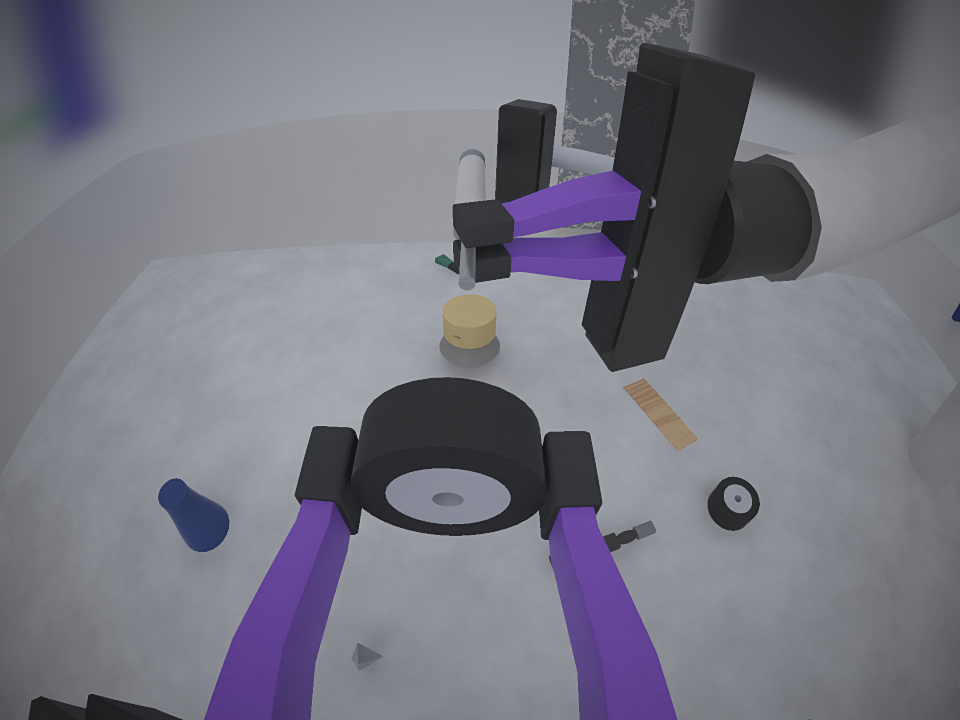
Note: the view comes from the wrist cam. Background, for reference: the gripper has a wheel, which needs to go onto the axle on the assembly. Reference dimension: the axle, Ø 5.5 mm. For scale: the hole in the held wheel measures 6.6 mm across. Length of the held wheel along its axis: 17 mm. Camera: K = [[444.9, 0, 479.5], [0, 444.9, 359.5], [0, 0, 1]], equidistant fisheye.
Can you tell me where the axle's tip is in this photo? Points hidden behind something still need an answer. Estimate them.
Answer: [467, 283]

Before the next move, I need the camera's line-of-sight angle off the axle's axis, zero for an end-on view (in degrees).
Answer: 35 degrees

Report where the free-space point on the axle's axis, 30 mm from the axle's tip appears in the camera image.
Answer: [464, 347]

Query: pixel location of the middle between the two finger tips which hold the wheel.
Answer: [450, 453]

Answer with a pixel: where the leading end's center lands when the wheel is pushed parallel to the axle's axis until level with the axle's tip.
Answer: [459, 283]

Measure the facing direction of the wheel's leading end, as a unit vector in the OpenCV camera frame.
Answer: [0.00, -0.71, 0.70]

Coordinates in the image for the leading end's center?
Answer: [450, 434]

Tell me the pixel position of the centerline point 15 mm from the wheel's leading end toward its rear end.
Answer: [448, 492]
